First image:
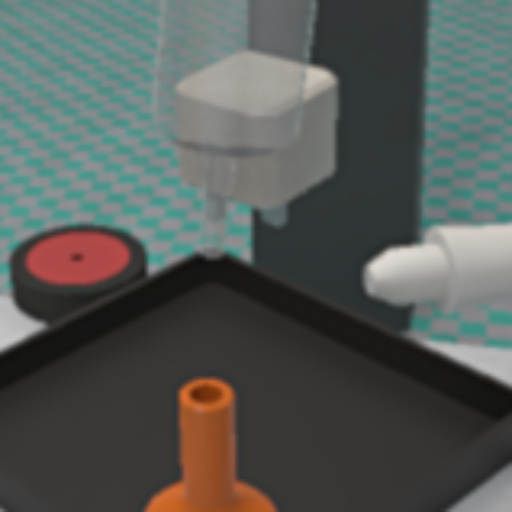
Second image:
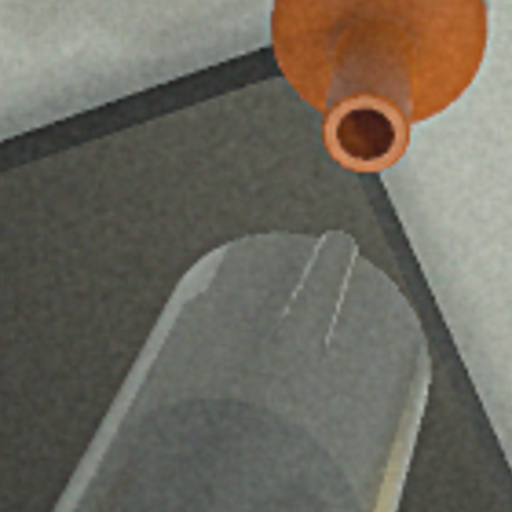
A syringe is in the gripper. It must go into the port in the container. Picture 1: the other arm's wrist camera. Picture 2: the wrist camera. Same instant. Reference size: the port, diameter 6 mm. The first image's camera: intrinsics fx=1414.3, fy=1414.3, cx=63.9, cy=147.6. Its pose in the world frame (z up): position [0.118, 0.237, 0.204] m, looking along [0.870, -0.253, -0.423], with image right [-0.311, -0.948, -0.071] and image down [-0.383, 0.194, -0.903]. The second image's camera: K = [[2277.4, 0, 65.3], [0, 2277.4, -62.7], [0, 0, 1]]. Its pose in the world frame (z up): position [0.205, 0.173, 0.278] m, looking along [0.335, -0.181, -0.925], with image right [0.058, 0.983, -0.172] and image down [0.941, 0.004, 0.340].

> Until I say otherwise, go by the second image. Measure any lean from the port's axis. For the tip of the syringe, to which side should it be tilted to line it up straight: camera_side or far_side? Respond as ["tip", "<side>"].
["tip", "camera_side"]
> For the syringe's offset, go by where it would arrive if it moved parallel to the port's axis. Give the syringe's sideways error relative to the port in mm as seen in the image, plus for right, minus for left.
-1.3 mm
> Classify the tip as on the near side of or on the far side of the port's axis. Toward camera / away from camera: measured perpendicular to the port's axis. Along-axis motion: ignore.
Near side
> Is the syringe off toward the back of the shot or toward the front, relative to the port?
Toward the front
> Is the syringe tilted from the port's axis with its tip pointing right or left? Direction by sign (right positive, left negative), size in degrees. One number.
6
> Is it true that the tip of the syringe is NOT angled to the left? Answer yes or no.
yes
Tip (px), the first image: [211, 251]
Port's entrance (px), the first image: [206, 393]
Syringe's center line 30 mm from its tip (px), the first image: [229, 82]
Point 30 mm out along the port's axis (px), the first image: [201, 239]
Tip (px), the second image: [337, 248]
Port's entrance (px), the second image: [365, 134]
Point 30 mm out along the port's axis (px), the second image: [349, 272]
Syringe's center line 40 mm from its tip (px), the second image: [253, 457]
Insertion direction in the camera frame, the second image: [0.17, -0.34, 0.92]
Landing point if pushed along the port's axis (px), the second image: [354, 120]
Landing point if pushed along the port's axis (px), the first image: [216, 396]
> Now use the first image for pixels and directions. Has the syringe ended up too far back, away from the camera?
No
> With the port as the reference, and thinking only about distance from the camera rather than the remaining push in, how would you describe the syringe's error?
Closer to the camera than the target
